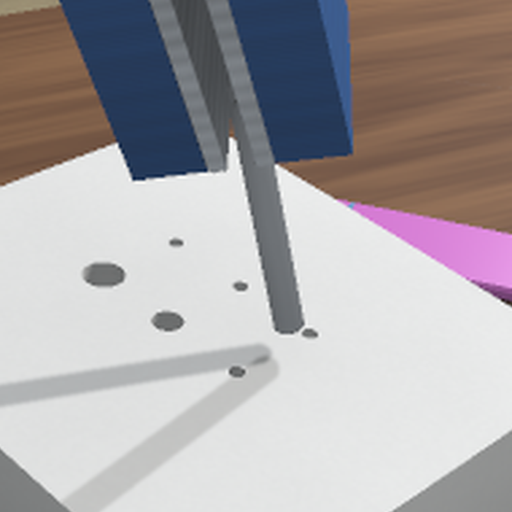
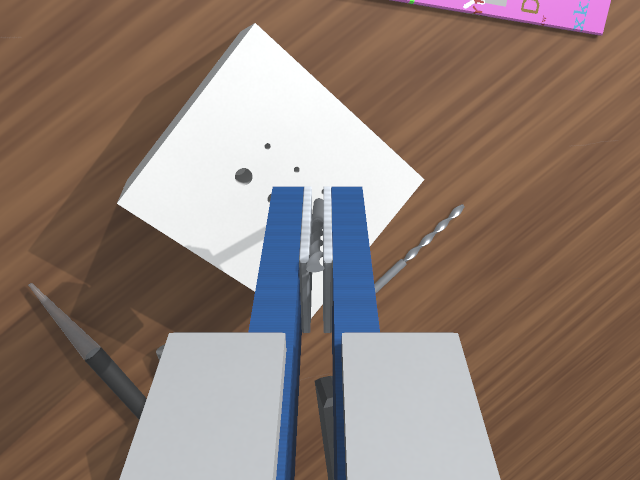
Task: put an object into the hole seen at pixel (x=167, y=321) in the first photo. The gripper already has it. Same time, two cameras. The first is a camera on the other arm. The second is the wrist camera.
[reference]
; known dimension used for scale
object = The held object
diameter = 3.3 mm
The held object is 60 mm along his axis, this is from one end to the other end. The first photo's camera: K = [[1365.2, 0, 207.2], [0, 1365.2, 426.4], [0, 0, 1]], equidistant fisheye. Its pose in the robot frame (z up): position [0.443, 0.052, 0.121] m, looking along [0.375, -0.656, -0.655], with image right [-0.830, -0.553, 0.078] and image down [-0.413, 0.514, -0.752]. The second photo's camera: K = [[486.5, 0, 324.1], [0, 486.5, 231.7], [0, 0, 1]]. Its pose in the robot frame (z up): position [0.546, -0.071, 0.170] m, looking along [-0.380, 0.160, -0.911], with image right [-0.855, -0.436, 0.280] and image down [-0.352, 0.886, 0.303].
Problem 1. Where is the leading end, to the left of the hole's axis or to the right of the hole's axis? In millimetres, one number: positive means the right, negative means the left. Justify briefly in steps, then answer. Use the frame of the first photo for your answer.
Leading end at [289, 328], hole at [167, 321]
Gap along the axis ≈ 2.5 mm
Pushed straight in, it lands at [287, 346]
Its miss has a component of 121.6 px to the right
Scale that way ≈ 9.18 px/mm
Offset = 121.6 / 9.18 = 13.2 mm
Final answer: +13.2
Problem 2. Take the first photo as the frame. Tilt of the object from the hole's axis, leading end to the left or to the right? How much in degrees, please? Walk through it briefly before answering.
Leading end at [289, 328]
10 mm back along its center line: [273, 247]
If it were straight, that would be at [300, 250]
The difference has a component of 26.8 px to the left
At about 9.69 px/mm, that's 26.8 / 9.69 = 2.8 mm
Its rear end leans asin(2.8 / 10) = 16° that way, so its leading end points to the right
Final answer: right, 16°
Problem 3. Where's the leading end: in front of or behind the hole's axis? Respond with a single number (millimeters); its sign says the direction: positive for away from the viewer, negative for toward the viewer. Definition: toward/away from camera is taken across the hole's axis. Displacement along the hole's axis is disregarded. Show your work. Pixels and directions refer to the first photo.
The first photo: leading end at [289, 328], hole at [167, 321]
The second photo: leading end at [318, 203], hole at [273, 199]
Let g be the gap along the axis, d the offset away from the first photo's camera, and s the offset to the right in the first photo
s ≈ 13.2 mm
In the first photo it looks 0.3 mm out along the axis: 0.8 g + 0.6 d - 0.03 s = 0.3
In the second photo it looks 9.2 mm out along the axis: 0.3 g - 0.81 d + 0.51 s = 9.2
Solving: g = 2.5 mm, d = -2.1 mm
Final answer: -2.1
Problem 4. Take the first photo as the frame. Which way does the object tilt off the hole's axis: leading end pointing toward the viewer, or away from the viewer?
toward
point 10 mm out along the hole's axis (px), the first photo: [173, 245]
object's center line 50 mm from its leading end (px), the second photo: [316, 252]
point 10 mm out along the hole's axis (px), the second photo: [280, 207]
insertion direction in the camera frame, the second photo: [-0.28, -0.30, 0.91]
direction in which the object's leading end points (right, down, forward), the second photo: [0.00, -0.25, 0.97]
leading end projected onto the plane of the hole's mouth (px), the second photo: [316, 201]
